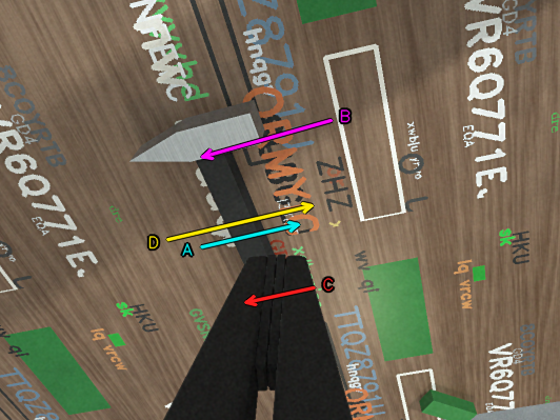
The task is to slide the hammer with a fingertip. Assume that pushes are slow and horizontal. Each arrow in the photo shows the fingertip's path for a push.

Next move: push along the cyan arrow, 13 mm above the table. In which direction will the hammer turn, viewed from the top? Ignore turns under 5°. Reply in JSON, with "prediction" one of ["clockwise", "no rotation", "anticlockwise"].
{"prediction": "anticlockwise"}
